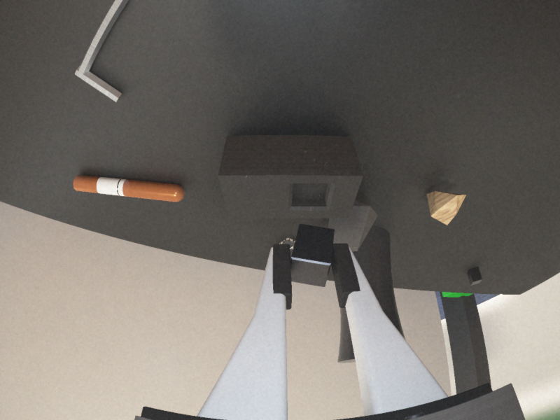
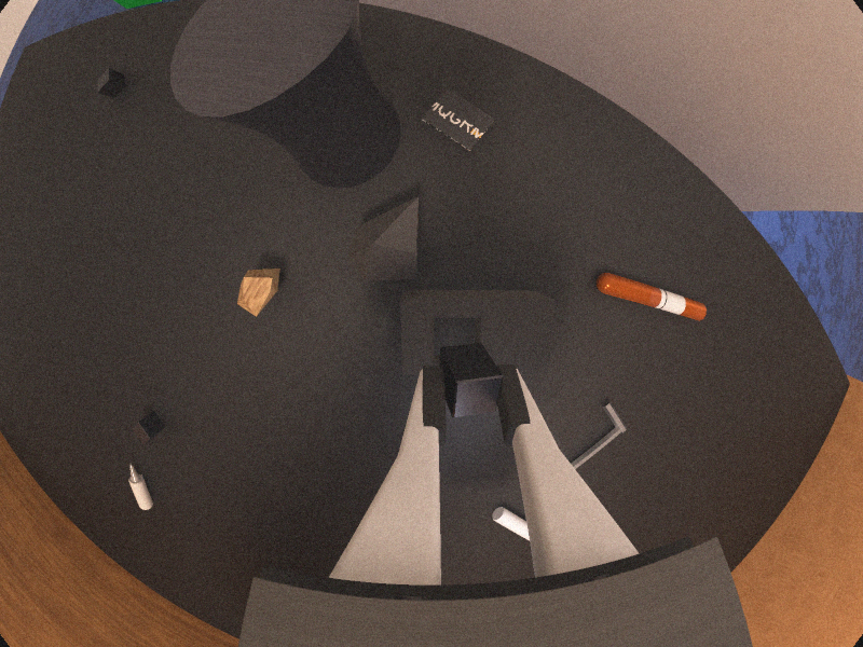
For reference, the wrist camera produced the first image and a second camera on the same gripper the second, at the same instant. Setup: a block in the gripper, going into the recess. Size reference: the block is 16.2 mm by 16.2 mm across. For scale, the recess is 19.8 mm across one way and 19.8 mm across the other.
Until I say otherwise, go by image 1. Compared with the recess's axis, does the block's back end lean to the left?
Yes
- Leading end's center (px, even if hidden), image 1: (315, 238)
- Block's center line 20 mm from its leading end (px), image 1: (309, 270)

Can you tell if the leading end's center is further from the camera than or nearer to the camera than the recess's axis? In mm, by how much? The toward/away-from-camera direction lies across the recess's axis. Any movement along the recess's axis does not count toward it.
Nearer, 1.6 mm
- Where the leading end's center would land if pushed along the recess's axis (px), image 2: (454, 343)
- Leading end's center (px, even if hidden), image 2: (459, 362)
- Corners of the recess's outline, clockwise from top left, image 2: (434, 319), (477, 319), (475, 360), (434, 360)
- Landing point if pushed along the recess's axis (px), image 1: (311, 195)
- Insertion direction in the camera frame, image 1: [0.00, -0.81, 0.59]
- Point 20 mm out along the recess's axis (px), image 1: (313, 229)

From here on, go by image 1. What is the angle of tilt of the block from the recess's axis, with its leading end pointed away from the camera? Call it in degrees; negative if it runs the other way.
17

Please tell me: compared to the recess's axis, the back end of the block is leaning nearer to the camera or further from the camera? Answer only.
Nearer
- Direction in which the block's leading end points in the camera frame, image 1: [0.21, -0.61, 0.77]
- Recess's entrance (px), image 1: (310, 197)
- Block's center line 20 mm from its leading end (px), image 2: (475, 394)
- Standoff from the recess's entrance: 25.8 mm
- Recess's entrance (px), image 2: (455, 339)
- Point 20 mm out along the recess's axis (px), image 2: (458, 353)

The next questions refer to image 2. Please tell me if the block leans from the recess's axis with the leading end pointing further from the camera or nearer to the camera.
Nearer

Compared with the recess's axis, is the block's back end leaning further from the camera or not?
Yes
